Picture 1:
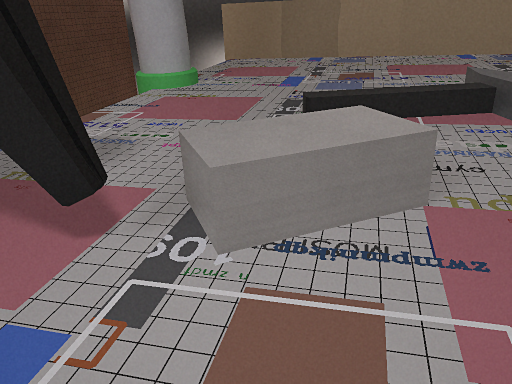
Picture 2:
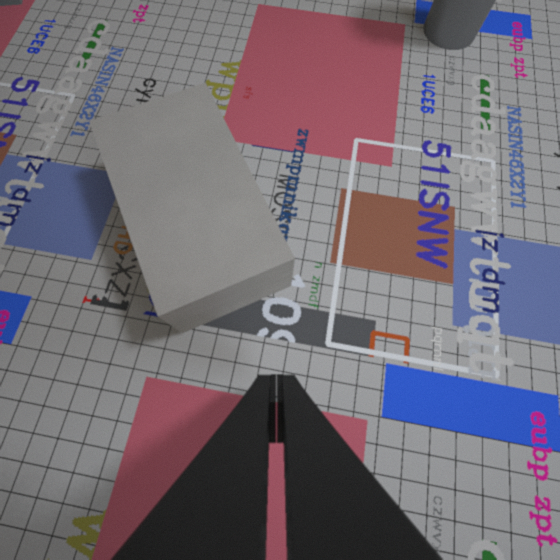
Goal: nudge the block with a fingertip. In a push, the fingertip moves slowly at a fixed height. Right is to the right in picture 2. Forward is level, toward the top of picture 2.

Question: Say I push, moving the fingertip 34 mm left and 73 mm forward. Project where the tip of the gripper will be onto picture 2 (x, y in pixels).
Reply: (208, 235)

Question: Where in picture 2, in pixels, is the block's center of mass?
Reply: (194, 206)

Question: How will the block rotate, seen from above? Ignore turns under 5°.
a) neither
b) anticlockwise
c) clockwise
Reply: a
